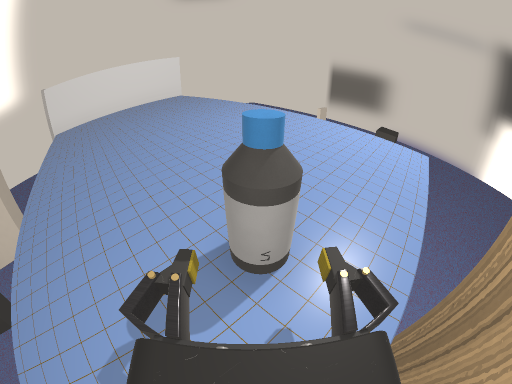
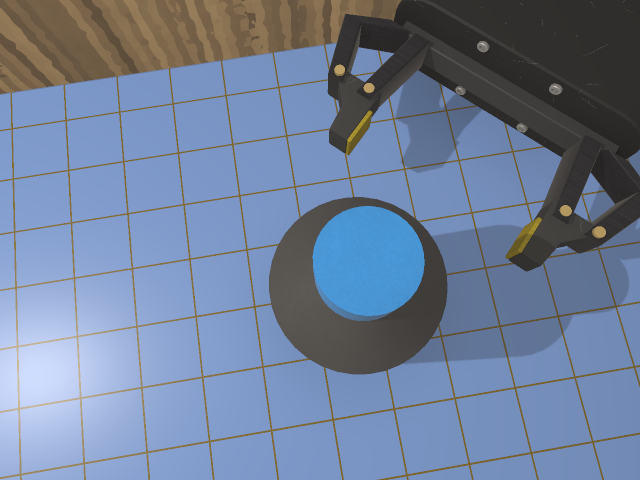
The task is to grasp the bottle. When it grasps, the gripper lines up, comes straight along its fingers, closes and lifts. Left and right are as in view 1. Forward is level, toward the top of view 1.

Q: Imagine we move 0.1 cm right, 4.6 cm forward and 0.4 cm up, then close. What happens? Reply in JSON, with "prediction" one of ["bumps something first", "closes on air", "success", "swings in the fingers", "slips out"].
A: {"prediction": "success"}

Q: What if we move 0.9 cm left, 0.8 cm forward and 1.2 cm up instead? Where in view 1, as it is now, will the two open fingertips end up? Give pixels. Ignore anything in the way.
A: (183, 234) and (307, 233)
